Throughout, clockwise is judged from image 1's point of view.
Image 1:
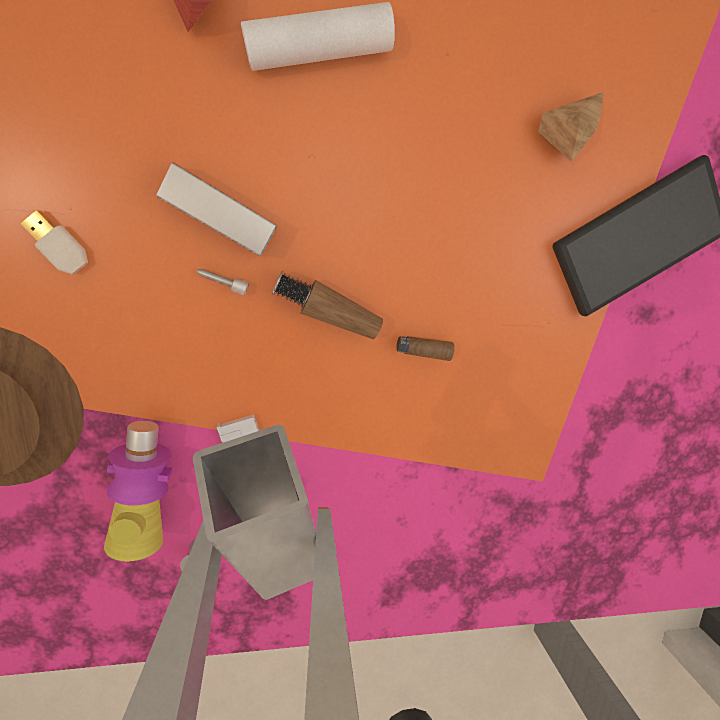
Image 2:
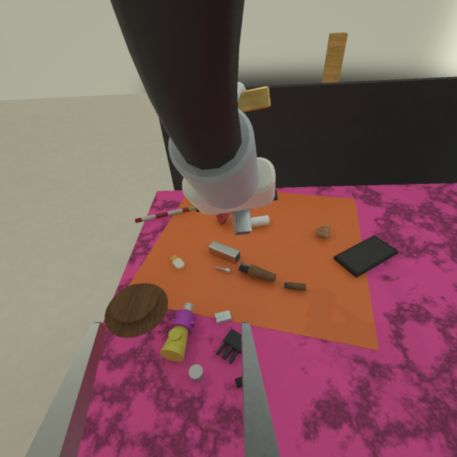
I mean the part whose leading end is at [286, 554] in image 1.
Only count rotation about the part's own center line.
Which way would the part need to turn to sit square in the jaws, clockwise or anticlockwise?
Clockwise
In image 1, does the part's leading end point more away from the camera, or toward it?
Away
